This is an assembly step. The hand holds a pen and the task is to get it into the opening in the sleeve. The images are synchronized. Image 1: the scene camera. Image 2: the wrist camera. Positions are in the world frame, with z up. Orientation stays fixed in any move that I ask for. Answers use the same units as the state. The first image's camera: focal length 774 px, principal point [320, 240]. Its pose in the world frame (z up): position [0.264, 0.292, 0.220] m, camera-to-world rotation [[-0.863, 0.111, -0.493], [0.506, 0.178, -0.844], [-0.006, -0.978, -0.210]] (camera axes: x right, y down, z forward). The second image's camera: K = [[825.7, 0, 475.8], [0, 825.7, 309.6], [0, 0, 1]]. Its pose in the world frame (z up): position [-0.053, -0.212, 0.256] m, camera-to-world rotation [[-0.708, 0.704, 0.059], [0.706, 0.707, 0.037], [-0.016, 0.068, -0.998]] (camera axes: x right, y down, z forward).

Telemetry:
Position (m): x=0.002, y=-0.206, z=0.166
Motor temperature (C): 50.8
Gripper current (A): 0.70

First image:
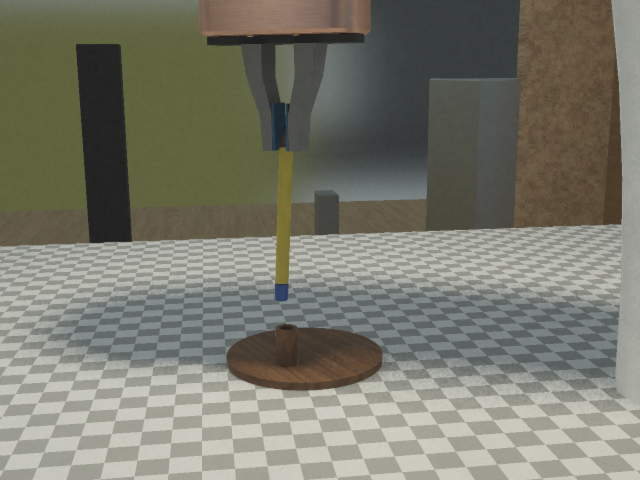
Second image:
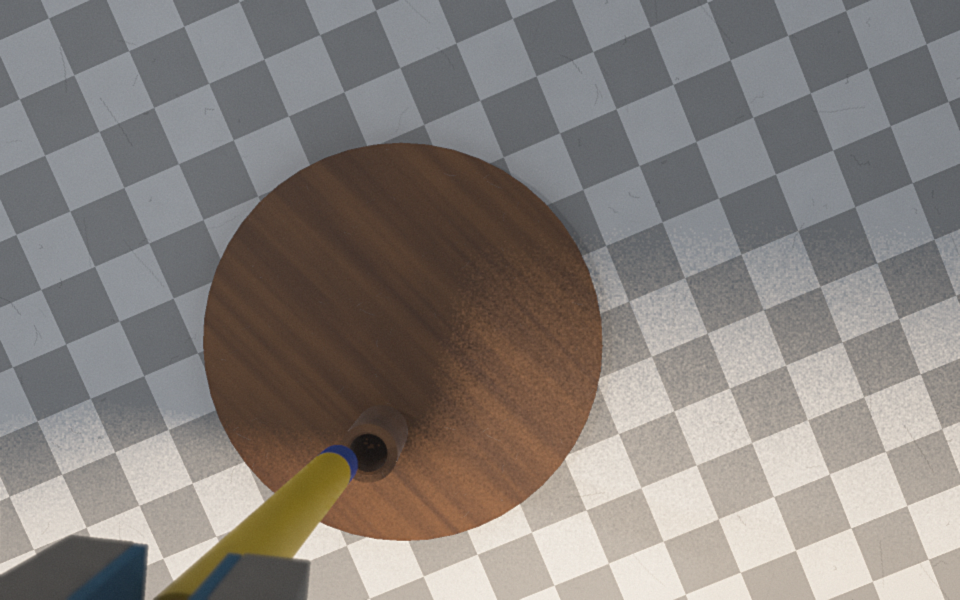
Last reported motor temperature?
50.8 C
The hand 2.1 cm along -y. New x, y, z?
x=0.002, y=-0.227, z=0.166
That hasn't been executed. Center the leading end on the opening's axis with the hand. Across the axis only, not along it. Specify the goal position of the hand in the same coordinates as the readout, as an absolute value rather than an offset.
x=0.000, y=-0.201, z=0.166
